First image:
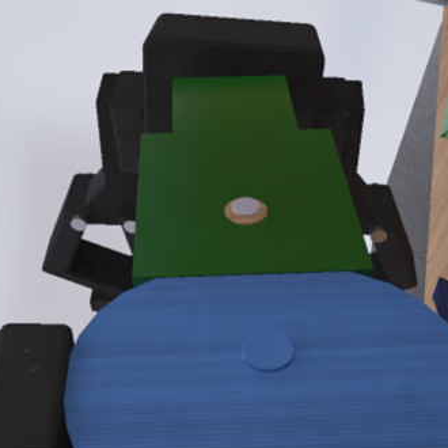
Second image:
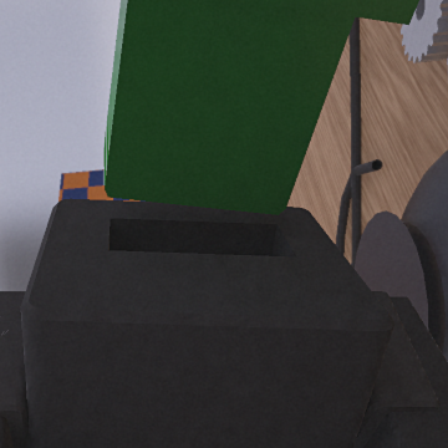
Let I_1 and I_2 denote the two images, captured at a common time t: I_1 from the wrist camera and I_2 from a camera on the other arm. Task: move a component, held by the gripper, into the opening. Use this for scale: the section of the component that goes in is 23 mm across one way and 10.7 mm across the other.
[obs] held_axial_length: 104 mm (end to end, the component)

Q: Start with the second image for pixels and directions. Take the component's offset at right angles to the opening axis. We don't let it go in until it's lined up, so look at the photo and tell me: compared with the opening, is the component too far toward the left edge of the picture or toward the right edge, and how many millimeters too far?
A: Toward the left edge, 1.8 mm

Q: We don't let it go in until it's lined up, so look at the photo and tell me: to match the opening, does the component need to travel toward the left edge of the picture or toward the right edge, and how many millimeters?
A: Toward the right edge, 1.8 mm

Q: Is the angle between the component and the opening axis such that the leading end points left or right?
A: Left

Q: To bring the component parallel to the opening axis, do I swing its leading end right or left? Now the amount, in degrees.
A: Right, 7.0 deg

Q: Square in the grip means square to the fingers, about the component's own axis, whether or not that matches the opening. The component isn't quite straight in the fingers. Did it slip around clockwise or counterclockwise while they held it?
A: It slipped around counterclockwise, 3.5 degrees.
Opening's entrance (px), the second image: (198, 236)
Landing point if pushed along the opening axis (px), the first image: (229, 93)
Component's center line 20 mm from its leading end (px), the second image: (228, 18)

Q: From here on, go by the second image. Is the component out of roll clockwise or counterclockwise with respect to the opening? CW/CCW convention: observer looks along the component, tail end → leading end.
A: Counterclockwise

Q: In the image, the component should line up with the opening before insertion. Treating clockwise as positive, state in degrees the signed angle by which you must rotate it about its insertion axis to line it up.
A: +3.5°
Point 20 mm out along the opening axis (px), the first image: (230, 146)

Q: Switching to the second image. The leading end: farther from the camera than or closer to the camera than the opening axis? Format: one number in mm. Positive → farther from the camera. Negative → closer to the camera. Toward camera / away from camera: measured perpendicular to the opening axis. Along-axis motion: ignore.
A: 3.7

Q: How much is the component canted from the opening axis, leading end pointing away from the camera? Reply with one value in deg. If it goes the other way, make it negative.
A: 8.1
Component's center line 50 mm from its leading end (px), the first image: (246, 251)
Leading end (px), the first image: (228, 101)
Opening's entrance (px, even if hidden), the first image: (233, 112)
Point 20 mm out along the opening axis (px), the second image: (216, 68)
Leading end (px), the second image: (189, 187)
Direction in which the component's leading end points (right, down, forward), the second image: [-0.14, 0.75, 0.65]
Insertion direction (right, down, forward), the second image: [-0.04, 0.85, 0.53]
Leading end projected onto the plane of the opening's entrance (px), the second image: (185, 224)
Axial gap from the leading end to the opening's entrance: 5.2 mm
